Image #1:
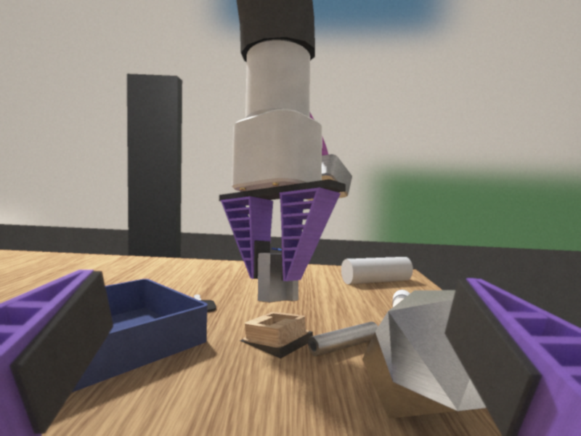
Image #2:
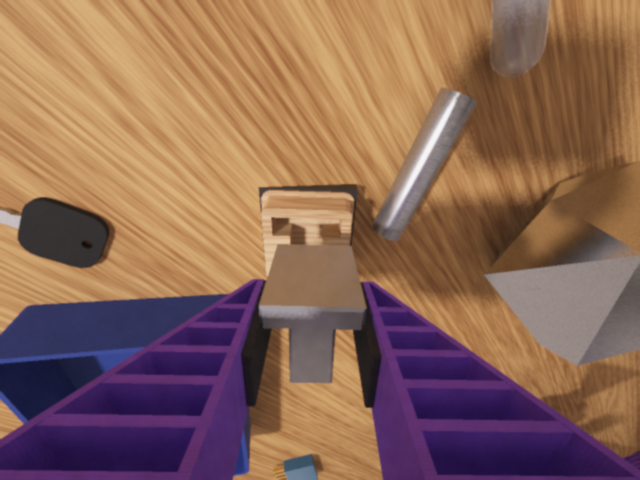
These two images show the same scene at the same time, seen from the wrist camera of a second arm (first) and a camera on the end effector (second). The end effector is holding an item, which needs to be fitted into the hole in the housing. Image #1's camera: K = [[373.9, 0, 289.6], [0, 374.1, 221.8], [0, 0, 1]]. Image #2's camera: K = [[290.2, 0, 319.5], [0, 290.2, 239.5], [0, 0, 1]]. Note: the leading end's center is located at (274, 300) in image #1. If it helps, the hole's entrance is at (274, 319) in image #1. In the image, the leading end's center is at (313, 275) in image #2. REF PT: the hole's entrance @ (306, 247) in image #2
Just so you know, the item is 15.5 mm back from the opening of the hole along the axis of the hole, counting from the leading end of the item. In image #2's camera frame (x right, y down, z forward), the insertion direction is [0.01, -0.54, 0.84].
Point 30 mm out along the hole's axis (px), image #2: (302, 298)
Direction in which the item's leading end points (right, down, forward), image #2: [-0.01, -0.41, 0.91]

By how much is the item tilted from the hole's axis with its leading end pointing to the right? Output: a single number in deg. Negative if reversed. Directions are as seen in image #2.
0

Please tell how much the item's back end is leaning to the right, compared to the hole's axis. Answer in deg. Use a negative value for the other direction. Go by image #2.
0
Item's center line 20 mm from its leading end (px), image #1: (275, 274)
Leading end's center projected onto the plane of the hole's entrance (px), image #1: (276, 320)

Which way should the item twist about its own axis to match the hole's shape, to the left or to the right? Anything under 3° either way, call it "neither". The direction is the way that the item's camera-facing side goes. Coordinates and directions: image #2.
neither

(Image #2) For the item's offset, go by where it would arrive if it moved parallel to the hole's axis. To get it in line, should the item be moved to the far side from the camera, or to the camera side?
To the camera side, 2 mm.

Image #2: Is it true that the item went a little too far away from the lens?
Yes
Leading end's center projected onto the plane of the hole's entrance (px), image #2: (314, 251)

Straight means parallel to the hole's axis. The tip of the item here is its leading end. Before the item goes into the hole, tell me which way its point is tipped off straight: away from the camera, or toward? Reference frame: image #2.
Away

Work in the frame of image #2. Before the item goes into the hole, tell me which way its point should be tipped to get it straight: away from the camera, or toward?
Toward
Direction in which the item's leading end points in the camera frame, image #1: [-0.01, 1.00, -0.09]
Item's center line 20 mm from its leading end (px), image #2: (312, 308)

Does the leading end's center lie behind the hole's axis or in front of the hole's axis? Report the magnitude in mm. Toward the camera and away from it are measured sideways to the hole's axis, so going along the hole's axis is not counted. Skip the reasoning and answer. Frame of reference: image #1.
4 mm in front
